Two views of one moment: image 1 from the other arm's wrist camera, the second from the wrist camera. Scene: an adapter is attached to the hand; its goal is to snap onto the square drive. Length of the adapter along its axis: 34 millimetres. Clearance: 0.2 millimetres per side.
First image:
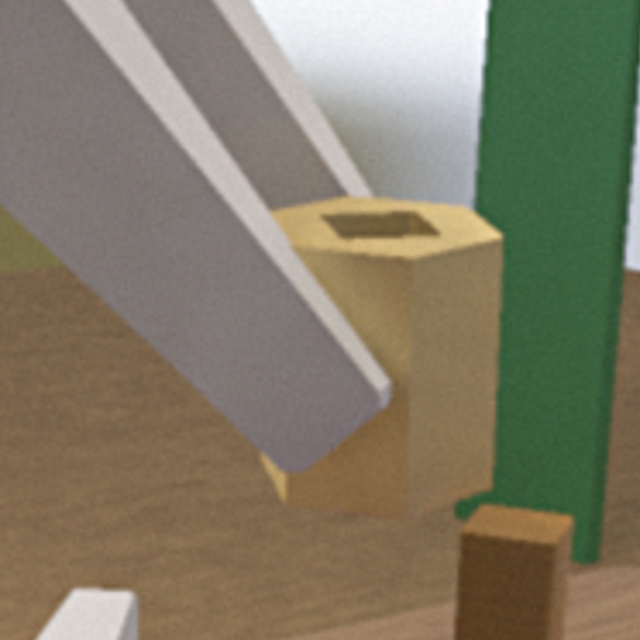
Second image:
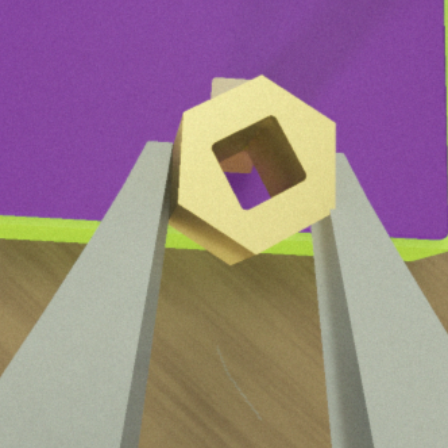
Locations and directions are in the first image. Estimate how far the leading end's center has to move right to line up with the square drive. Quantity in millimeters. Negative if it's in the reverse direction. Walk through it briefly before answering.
Leading end at [375, 474], square drive at [517, 523]
Gap along the axis ≈ 4.0 mm
Pushed straight on, it lands at [373, 503]
Its miss has a component of 145.0 px left
Scale that way ≈ 7.59 px/mm
Offset = 145.0 / 7.59 = 19.1 mm
=> 19.1
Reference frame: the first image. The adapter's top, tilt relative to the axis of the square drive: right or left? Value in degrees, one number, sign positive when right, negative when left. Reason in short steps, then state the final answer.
Leading end at [375, 474]
30 mm back along its center line: [379, 253]
If it were straight, that would be at [387, 249]
The difference has a component of 6.2 px left
At about 7.86 px/mm, that's 6.2 / 7.86 = 0.8 mm
Its top leans asin(0.8 / 30) = 2° that way, so its leading end points right
=> -2
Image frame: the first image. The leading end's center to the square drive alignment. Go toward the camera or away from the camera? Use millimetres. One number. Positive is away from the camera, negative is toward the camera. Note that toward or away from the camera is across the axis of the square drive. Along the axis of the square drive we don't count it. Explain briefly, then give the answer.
The first image: leading end at [375, 474], square drive at [517, 523]
The second image: leading end at [233, 189], square drive at [238, 105]
Let g be the gap along the axis, d the offset away from the first image's camera, and s the offset to the right in the first image
s ≈ -19.1 mm
In the first image it looks 5.0 mm out along the axis: 0.95 g + 0.3 d + 0.01 s = 5.0
In the second image it looks 1.7 mm across the axis (right is positive): -0.94 d - 0.33 s = 1.7
Solving: g = 3.9 mm, d = 4.9 mm
=> -4.9
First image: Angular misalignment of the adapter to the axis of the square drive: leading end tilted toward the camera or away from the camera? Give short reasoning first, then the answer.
If it were straight, the adapter would be seen about 74° from end-on
It's seen about 68° from end-on
Its top leans 74 - 68 = 6° toward the camera, so its leading end points away from the camera
=> away
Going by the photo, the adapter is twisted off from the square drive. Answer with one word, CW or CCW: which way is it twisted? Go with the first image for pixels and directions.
CCW
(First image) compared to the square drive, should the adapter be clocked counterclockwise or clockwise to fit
clockwise
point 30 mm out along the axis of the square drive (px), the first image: [534, 296]
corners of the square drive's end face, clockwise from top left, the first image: [482, 504], [574, 516], [555, 544], [458, 531]
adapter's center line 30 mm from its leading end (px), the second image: [255, 165]
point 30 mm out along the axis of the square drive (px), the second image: [245, 65]
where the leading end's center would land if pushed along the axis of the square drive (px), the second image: [232, 192]
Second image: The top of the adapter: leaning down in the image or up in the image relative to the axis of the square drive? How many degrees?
0 degrees
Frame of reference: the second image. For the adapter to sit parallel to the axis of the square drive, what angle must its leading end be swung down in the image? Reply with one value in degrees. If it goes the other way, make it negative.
0
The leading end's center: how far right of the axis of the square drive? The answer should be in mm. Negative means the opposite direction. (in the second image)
-1.2
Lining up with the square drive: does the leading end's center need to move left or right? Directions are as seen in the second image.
right
